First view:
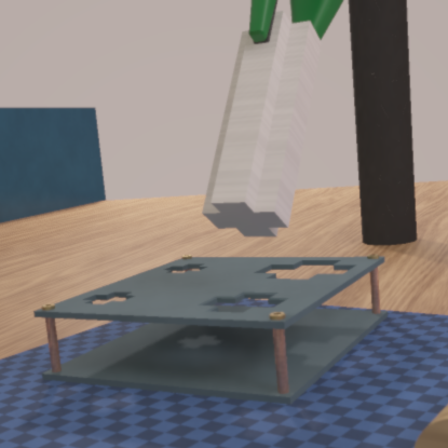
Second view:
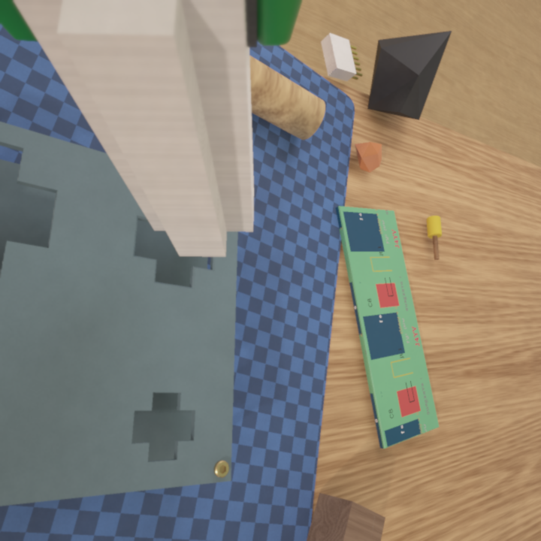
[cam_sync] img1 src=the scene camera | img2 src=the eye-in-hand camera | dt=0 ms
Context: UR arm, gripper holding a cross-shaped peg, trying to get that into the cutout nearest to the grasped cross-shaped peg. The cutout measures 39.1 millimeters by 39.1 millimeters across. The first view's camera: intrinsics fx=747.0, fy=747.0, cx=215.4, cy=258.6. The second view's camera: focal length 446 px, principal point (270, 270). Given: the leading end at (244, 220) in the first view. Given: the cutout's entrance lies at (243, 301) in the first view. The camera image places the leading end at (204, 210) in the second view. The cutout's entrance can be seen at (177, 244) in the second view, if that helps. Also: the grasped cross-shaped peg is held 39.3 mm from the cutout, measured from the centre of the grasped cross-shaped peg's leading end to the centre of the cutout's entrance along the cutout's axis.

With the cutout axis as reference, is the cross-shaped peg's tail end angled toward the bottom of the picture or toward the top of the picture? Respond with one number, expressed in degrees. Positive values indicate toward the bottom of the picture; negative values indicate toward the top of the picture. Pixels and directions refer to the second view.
-0.7

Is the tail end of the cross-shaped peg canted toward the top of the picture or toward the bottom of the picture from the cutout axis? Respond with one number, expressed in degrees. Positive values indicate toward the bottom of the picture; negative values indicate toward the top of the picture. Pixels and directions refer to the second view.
-0.7

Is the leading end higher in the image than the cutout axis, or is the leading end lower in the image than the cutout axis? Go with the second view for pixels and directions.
higher

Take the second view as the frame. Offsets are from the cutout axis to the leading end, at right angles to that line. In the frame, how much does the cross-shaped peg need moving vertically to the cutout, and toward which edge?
2.1 mm, toward the bottom edge

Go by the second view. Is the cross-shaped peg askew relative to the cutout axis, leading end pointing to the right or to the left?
right
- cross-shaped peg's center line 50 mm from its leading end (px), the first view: (262, 131)
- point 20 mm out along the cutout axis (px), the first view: (239, 261)
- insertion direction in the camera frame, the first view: [0.09, 0.98, 0.16]
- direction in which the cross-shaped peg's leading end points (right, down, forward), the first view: [-0.19, 0.92, -0.34]
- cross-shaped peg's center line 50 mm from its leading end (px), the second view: (184, 139)
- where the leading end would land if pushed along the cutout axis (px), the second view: (166, 238)
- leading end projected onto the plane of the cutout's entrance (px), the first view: (251, 299)

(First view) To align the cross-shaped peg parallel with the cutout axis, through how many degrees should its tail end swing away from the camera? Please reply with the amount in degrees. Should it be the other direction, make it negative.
-30.3

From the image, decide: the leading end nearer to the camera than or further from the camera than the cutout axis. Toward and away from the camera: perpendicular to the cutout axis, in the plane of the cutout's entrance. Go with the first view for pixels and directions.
further

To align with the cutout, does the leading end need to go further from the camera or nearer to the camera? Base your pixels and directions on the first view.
nearer
